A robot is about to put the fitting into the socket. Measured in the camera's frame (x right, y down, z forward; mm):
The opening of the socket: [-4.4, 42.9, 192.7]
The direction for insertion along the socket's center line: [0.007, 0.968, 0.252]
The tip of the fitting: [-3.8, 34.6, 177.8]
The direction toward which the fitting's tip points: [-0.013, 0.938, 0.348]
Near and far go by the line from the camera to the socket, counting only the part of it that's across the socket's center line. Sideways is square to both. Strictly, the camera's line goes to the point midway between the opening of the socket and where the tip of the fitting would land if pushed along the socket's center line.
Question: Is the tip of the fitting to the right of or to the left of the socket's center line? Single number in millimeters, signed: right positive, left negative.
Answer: +0.3
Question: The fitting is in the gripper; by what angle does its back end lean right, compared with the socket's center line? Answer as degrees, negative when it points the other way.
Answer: +1.0
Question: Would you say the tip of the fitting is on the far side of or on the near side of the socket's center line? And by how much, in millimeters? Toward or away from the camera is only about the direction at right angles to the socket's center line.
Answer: near side, 12.4 mm
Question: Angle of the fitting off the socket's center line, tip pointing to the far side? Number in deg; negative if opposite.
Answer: +5.7
